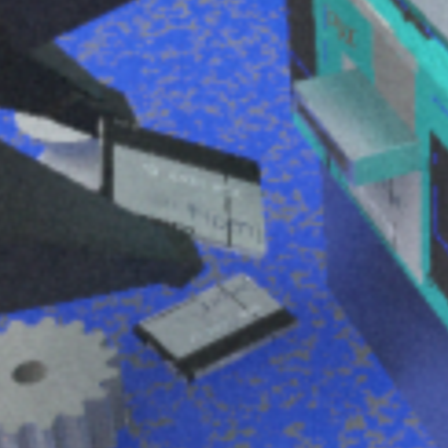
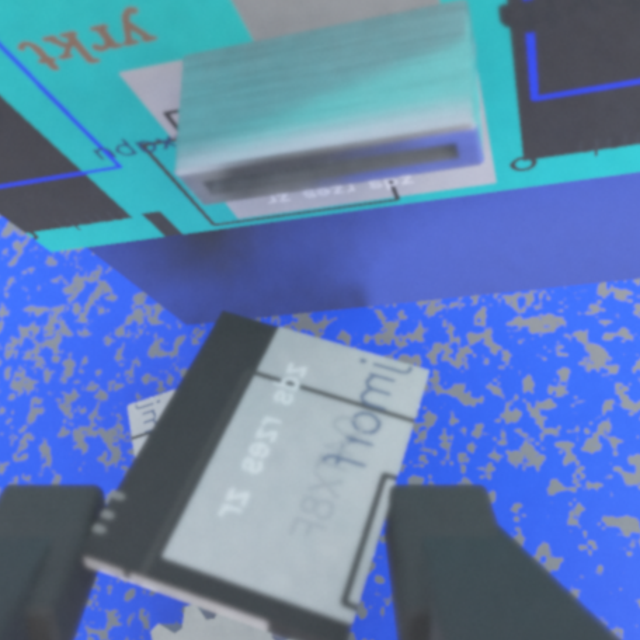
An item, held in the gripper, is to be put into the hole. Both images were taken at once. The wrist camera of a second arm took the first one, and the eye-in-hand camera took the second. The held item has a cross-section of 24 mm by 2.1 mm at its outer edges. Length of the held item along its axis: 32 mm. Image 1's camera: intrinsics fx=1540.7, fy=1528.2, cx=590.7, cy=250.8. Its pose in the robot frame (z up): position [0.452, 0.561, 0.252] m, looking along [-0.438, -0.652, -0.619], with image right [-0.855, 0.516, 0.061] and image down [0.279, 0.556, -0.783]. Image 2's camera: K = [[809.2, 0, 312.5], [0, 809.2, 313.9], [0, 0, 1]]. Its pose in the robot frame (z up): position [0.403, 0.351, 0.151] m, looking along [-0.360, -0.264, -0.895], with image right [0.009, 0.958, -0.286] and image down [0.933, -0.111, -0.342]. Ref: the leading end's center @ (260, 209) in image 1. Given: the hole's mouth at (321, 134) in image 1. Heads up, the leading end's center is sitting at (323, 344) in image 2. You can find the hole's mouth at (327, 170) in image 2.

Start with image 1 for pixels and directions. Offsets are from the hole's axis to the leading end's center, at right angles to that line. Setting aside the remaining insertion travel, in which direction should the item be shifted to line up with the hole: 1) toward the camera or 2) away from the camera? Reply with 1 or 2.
1

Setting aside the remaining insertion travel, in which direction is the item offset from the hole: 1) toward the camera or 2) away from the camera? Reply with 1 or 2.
2

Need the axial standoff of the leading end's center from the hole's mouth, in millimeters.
11.2 mm

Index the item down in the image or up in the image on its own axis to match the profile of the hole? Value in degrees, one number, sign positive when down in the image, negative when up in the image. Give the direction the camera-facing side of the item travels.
-17

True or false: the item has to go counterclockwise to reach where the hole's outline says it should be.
True.

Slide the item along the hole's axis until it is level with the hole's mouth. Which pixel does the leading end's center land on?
(314, 194)

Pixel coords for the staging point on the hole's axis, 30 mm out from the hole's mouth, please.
(164, 174)

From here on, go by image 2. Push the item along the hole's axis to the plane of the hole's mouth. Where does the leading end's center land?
(323, 253)

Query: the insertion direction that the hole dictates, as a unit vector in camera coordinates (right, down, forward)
[0.00, -0.93, 0.36]

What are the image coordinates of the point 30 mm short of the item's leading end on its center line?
(216, 584)

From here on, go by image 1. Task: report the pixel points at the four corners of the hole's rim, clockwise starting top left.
(296, 96), (347, 162), (347, 174), (296, 108)

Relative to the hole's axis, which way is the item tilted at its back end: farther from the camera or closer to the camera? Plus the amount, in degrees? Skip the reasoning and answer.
closer, 9 degrees

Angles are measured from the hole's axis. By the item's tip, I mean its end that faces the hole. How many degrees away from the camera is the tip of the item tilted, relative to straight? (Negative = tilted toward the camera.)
9°

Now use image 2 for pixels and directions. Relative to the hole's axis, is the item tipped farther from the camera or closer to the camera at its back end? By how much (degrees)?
closer, 25 degrees
